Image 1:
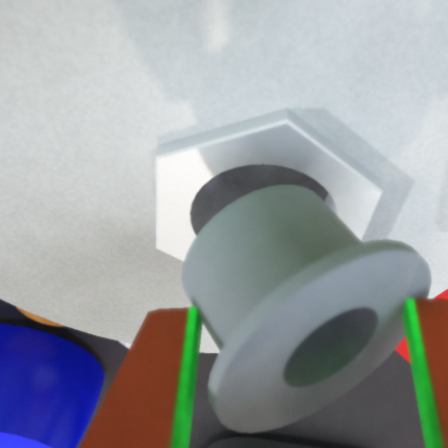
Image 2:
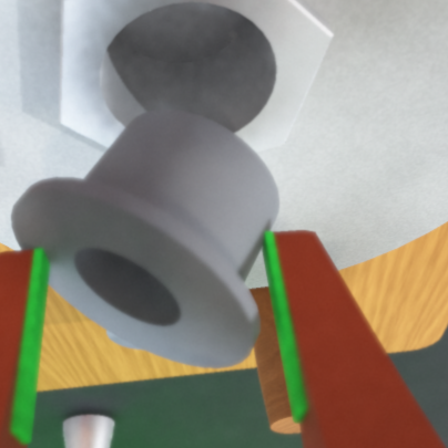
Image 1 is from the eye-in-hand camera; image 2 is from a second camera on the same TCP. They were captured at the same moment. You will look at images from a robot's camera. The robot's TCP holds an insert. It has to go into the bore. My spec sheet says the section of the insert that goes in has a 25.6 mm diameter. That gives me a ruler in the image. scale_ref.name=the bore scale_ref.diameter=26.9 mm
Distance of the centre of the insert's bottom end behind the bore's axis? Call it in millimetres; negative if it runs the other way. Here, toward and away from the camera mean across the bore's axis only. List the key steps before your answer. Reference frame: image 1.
Image 1: leading end at [259, 253], bore at [265, 222]
Image 2: leading end at [196, 180], bore at [188, 82]
Let g be the gap along the axis, d the offset away from image 1's camera, and s the offset to the right in image 1
s ≈ -0.7 mm
In image 1 it looks 4.9 mm out along the axis: 0.71 g + 0.7 d = 4.9
In image 2 it looks 14.0 mm out along the axis: 0.62 g - 0.78 d - 0.12 s = 14.0
Solving: g = 13.7 mm, d = -6.9 mm
Final answer: -6.9
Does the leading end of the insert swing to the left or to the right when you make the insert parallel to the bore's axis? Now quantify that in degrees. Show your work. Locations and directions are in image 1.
Leading end at [259, 253]
20 mm back along its center line: [331, 346]
If it were straight, that would be at [256, 367]
The difference has a component of 74.8 px to the right
At about 7.46 px/mm, that's 74.8 / 7.46 = 10.0 mm
Its tail end leans asin(10.0 / 20) = 30° that way, so its leading end points to the left
Final answer: right, 30°
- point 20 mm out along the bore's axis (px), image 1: [263, 312]
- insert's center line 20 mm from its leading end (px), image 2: [127, 286]
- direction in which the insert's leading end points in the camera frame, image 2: [0.45, -0.70, 0.55]
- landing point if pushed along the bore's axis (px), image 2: [190, 117]
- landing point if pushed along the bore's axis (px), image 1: [261, 193]
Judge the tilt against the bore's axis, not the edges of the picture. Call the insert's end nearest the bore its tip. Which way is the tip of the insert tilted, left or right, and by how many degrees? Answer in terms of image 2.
Right, 30 degrees
